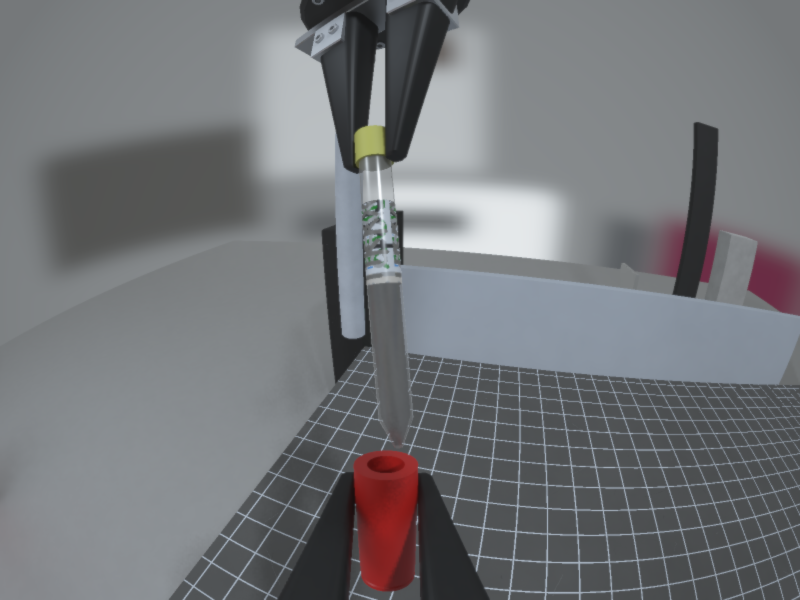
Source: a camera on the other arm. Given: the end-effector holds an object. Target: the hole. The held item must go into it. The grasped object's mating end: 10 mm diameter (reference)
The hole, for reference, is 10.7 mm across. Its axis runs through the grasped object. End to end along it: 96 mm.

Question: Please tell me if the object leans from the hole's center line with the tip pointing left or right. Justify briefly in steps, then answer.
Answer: Tip at (398, 446)
50 mm back along its center line: (383, 275)
If it were straight, that would be at (398, 273)
The difference has a component of 15.0 px left
At about 3.61 px/mm, that's 15.0 / 3.61 = 4.2 mm
Its tail end leans asin(4.2 / 50) = 5° that way, so its tip points right
So: Right
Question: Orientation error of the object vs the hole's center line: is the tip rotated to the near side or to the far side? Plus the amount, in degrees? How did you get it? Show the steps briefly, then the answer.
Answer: If it were straight, the object would be seen about 65° from end-on
It's seen about 69° from end-on
Its tail end leans 69 - 65 = 4° to the far side, so its tip points to the near side
So: 4 degrees to the near side
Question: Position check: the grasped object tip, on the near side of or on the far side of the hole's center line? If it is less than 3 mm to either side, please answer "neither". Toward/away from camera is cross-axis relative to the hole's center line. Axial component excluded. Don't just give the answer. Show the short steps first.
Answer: Tip at (398, 446), hole at (385, 464)
Gap along the axis ≈ 3.5 mm
Pushed straight in, it lands at (398, 457)
Its miss has a component of 6.8 px to the far side
Scale that way ≈ 1.56 px/mm
Offset = 6.8 / 1.56 = 4.4 mm
So: Far side
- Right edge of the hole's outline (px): (404, 464)
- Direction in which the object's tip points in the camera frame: [0.08, 0.99, -0.06]
